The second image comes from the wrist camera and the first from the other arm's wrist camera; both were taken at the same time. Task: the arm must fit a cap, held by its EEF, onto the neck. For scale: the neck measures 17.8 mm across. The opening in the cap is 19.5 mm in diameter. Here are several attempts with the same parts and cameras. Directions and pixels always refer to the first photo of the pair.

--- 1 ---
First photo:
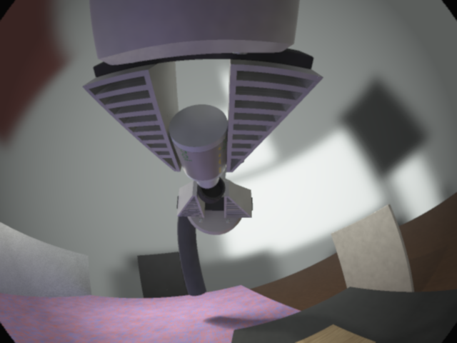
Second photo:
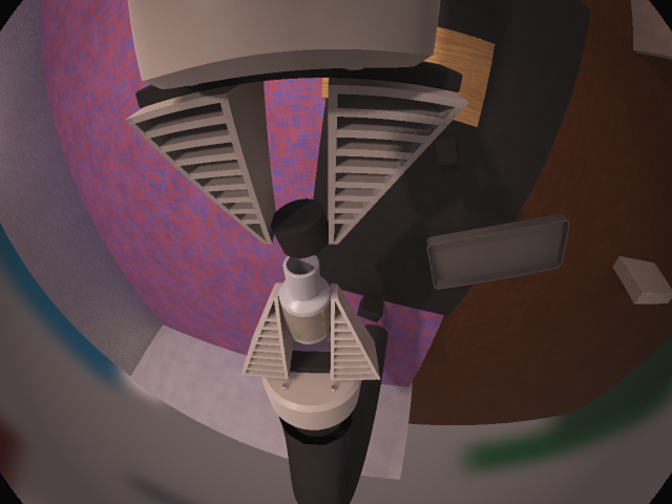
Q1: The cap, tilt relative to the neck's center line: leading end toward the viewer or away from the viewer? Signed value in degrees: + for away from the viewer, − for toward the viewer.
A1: -6
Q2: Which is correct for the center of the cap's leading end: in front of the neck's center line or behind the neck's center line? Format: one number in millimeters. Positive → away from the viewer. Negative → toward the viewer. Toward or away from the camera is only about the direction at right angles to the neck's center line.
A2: -1.8
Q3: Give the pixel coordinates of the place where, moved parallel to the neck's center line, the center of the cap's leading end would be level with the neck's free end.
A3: [211, 179]
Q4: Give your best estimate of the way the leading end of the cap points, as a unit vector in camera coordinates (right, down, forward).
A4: [0.25, -0.40, -0.88]

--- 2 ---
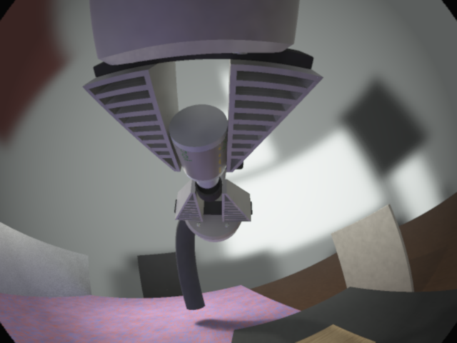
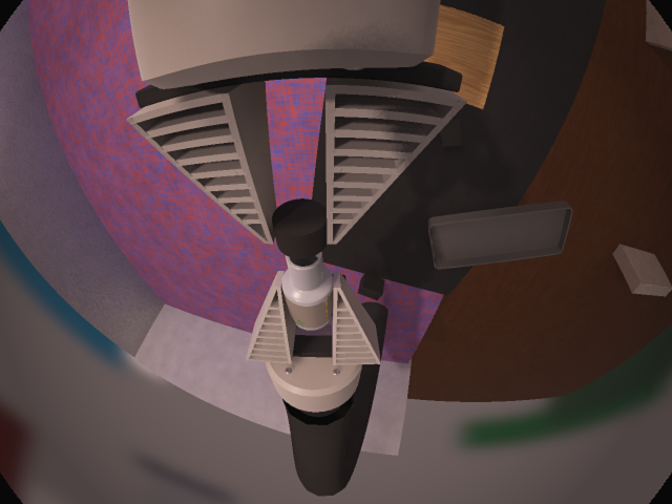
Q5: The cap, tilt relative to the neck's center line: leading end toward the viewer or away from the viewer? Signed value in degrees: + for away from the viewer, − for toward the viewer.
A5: 0
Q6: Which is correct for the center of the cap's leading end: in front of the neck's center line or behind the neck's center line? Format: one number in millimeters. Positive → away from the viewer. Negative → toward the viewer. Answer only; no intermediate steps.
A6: 0.0
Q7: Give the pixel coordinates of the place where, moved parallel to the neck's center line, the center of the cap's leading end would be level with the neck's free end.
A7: [207, 177]
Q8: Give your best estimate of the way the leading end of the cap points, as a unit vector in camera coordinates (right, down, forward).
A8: [0.03, -0.47, -0.88]
